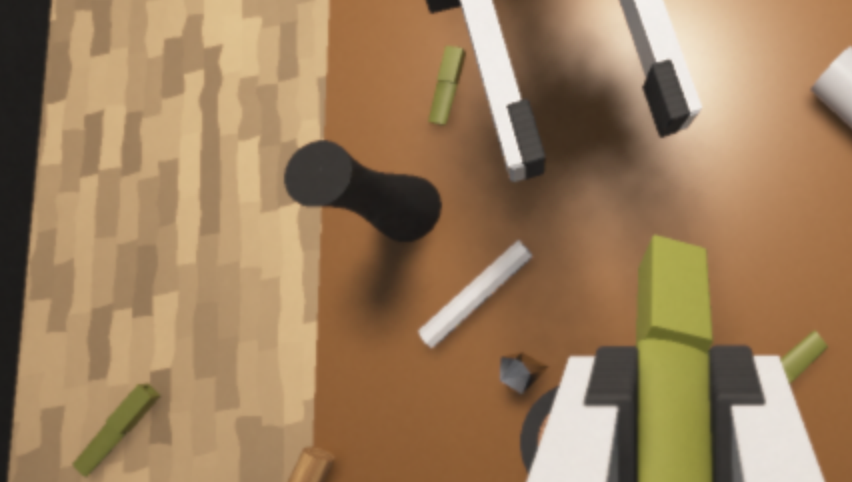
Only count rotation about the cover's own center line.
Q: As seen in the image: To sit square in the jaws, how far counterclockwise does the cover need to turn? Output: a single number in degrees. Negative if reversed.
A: +20

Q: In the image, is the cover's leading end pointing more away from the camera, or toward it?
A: Away
